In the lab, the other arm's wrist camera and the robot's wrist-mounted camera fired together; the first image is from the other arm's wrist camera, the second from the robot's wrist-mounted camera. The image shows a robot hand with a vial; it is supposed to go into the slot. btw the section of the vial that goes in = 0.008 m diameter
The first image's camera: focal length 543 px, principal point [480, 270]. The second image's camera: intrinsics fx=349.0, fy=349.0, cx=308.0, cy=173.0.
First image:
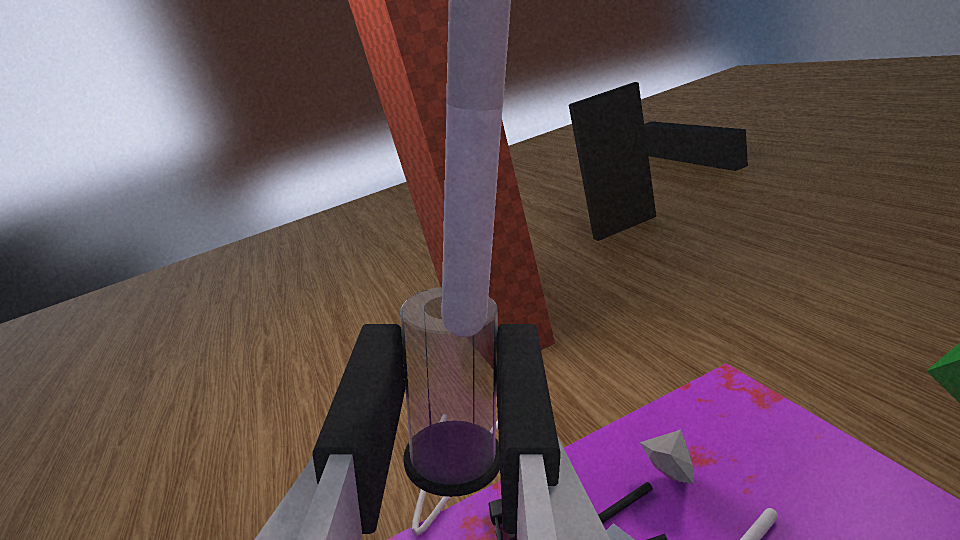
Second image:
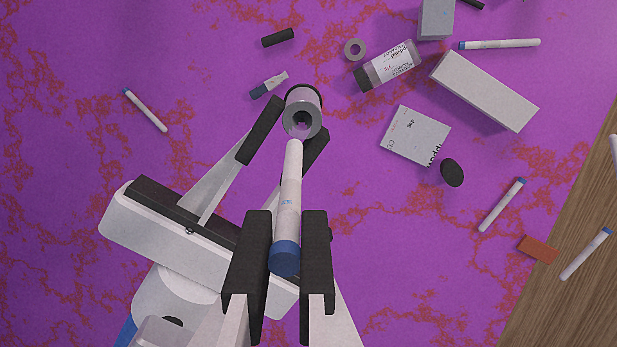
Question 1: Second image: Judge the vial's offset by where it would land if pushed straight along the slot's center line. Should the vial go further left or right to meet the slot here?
right
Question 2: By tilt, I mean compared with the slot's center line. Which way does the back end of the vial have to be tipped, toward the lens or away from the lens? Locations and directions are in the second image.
Toward the lens
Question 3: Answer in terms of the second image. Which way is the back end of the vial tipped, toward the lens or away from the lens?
Away from the lens
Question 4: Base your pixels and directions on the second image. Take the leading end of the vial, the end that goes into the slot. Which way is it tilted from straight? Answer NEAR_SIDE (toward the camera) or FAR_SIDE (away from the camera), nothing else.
NEAR_SIDE
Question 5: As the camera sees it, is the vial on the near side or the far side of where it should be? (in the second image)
the far side
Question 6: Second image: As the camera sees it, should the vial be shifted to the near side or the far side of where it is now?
the near side
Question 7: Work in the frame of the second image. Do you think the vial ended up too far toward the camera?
No
